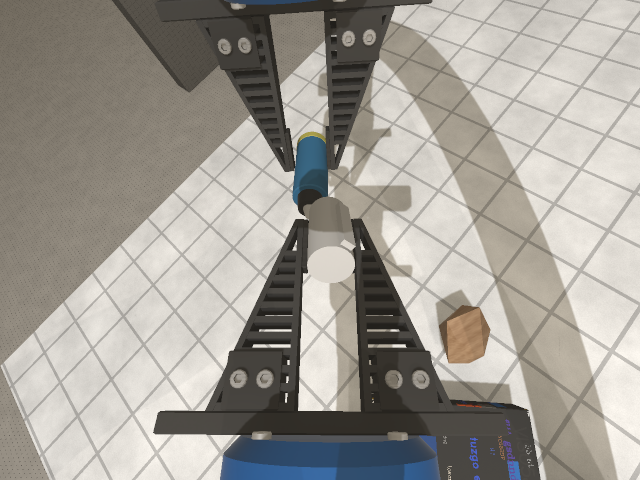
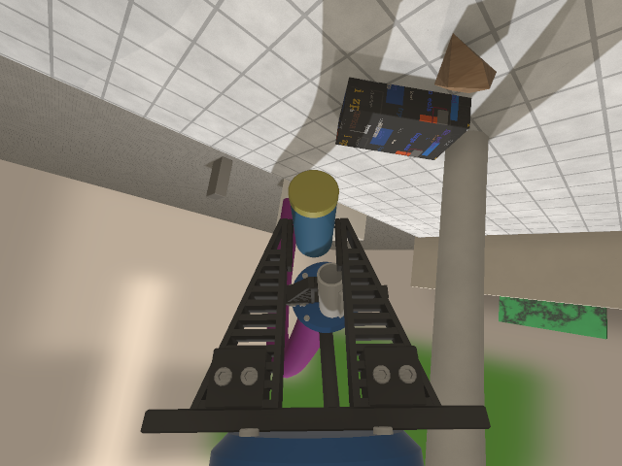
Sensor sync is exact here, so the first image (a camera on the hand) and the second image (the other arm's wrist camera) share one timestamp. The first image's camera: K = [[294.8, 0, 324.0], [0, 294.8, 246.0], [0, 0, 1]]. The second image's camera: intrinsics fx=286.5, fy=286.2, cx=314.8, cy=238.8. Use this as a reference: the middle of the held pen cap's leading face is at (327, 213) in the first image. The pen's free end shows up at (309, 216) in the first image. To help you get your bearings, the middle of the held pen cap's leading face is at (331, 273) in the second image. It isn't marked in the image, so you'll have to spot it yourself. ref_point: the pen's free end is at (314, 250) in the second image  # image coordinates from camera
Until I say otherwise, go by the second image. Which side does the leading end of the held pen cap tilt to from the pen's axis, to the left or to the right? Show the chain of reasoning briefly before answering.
Leading end at (331, 273)
30 mm back along its center line: (331, 301)
If it were straight, that would be at (329, 287)
The difference has a component of 3.3 px to the right
At about 1.54 px/mm, that's 3.3 / 1.54 = 2.1 mm
Its rear end leans asin(2.1 / 30) = 4° that way, so its leading end points to the left
Answer: Left

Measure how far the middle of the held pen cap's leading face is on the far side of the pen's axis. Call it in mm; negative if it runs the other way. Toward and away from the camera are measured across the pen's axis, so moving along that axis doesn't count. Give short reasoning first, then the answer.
The second image: leading end at (331, 273), pen at (314, 250)
The first image: leading end at (327, 213), pen at (309, 216)
Let g be the gap along the axis, d the offset away from the second image's camera, and s the offset to the right in the second image
s ≈ 10.5 mm
In the second image it looks 13.2 mm out along the axis: 0.38 g - 0.92 d + 0.08 s = 13.2
In the first image it looks -1.8 mm out along the axis: 0.74 g + 0.66 d - 0.14 s = -1.8
Solving: g = 8.4 mm, d = -10.0 mm
Answer: -10.0

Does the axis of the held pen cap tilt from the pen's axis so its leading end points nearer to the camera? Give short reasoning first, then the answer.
Leading end at (331, 273)
30 mm back along its center line: (331, 301)
If it were straight, that would be at (329, 287)
The difference has a component of 13.4 px nearer to the camera
At about 1.51 px/mm, that's 13.4 / 1.51 = 8.9 mm
Its rear end leans asin(8.9 / 30) = 17° that way, so its leading end points further from the camera
Answer: No

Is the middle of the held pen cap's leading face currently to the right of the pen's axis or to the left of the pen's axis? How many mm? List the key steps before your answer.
Leading end at (331, 273), pen at (314, 250)
Gap along the axis ≈ 8.4 mm
Pushed straight on, it lands at (332, 269)
Its miss has a component of 19.3 px to the right
Scale that way ≈ 1.83 px/mm
Offset = 19.3 / 1.83 = 10.5 mm
Answer: Right, 10.5 mm
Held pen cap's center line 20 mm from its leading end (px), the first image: (329, 238)
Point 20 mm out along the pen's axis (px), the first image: (307, 249)
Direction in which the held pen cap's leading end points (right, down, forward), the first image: [-0.02, -0.59, 0.81]
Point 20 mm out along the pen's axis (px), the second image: (314, 263)
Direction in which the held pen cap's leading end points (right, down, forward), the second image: [-0.05, -0.67, -0.74]
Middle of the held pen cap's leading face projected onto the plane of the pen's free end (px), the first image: (327, 199)

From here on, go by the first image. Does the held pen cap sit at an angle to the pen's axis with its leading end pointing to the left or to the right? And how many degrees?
Left, 1°
